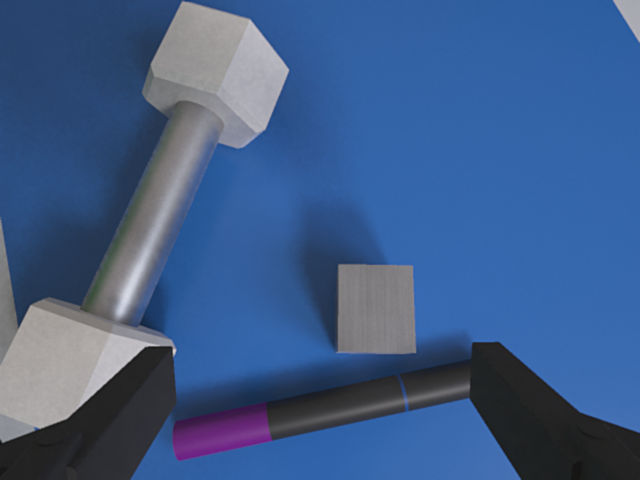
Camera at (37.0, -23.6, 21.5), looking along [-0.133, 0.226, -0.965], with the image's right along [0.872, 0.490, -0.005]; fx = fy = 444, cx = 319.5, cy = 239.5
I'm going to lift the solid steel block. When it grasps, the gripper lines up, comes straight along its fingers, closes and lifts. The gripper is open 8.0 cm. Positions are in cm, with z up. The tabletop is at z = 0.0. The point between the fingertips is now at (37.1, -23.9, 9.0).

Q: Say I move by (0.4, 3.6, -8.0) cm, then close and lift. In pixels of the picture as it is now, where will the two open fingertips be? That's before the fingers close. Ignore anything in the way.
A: (281, 302) and (454, 300)

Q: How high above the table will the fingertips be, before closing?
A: 0.9 cm

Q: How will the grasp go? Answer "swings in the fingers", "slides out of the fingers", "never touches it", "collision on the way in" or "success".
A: success
